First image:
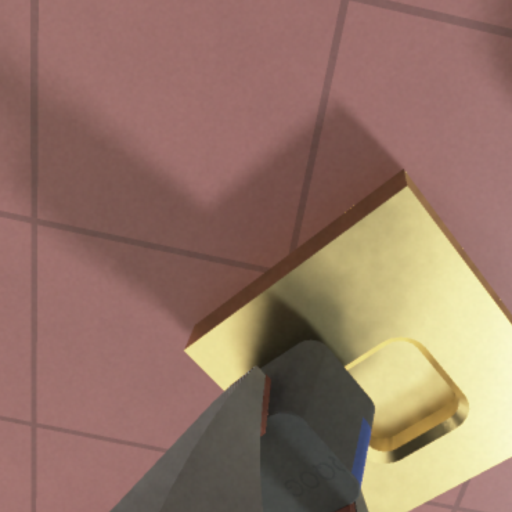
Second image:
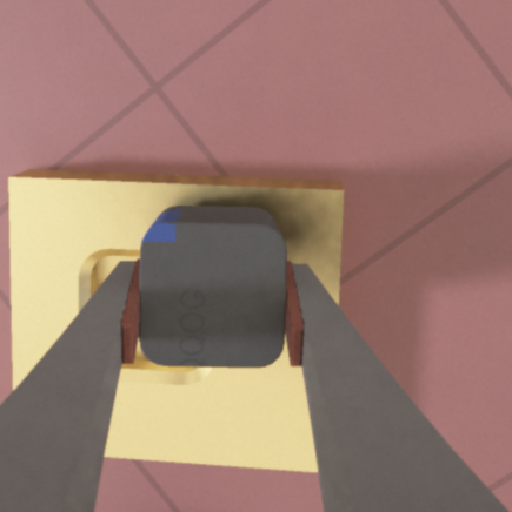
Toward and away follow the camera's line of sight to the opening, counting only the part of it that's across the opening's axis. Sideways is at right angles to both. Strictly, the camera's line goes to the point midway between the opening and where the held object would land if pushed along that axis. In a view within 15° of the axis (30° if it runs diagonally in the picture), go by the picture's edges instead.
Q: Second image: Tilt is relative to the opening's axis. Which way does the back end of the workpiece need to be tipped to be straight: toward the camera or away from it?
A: The back end needs to be tipped away from the camera.
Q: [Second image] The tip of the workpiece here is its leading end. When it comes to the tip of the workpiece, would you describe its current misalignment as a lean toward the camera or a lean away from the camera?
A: Away
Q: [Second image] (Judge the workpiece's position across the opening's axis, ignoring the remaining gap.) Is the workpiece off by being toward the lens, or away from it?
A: Toward the lens, 17 mm.
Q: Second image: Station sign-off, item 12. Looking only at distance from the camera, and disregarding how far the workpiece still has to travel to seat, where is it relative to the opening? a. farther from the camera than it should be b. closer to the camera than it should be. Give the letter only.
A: b
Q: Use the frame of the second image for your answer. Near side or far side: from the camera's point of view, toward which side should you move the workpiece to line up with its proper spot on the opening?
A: Far side
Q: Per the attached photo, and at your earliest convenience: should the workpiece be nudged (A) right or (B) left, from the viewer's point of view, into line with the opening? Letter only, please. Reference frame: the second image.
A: B
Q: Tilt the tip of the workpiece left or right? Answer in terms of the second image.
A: Right
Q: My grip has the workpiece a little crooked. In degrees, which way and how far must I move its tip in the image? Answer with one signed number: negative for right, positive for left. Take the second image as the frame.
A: -3°
